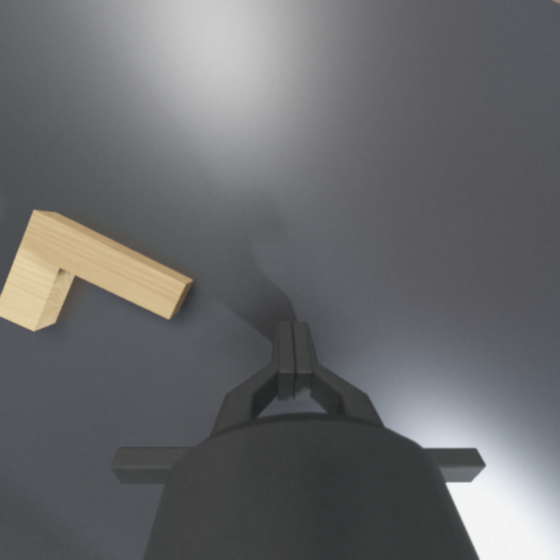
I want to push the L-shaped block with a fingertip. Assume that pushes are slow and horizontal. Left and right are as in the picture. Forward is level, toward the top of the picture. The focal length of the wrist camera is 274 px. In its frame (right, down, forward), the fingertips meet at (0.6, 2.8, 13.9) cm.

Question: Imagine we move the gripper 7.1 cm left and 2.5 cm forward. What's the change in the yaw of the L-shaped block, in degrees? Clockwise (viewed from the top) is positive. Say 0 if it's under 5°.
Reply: 0

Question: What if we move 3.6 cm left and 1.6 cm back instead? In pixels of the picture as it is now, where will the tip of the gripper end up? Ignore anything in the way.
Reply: (221, 364)
